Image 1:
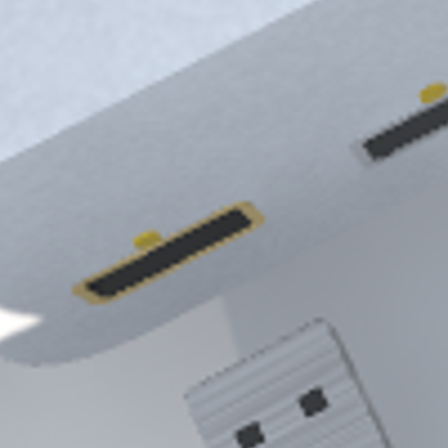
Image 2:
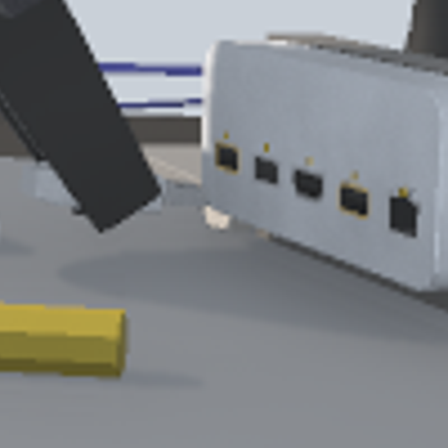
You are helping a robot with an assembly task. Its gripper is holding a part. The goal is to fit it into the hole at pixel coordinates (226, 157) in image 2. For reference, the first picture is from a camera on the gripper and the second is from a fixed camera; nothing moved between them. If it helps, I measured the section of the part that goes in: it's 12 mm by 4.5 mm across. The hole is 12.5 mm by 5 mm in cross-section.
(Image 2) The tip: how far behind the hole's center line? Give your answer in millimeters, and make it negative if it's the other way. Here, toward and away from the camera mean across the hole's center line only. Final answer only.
-0.1
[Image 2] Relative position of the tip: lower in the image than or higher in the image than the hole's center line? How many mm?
lower, 8.6 mm
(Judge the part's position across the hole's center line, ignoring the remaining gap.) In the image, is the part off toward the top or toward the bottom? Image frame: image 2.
Bottom
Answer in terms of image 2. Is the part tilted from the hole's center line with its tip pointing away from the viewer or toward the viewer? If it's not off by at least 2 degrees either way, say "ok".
away
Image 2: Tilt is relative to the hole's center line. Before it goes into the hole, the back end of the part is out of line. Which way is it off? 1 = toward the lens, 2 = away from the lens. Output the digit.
1
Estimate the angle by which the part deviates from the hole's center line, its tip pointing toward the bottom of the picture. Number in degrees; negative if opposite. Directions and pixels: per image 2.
+6
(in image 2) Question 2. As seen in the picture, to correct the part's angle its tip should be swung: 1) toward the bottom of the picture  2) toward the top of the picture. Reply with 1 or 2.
2
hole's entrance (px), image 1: (169, 254)
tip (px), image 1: (260, 361)
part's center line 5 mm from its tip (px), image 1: (286, 418)
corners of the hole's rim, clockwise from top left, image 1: (81, 285), (236, 206), (255, 223), (105, 300)
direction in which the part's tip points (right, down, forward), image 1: [-0.42, -0.78, 0.46]
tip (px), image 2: (197, 194)
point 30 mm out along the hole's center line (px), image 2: (110, 160)
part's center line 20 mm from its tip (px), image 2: (121, 188)
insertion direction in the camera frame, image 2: [0.95, -0.03, 0.30]
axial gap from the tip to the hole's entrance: 7.9 mm
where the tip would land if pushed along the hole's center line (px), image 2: (228, 193)
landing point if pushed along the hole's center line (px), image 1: (221, 270)
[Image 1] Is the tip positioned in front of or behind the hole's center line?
behind
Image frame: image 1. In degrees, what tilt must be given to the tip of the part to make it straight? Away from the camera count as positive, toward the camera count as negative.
-6°
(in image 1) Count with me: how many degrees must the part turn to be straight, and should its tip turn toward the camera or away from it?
6 degrees, toward the camera.
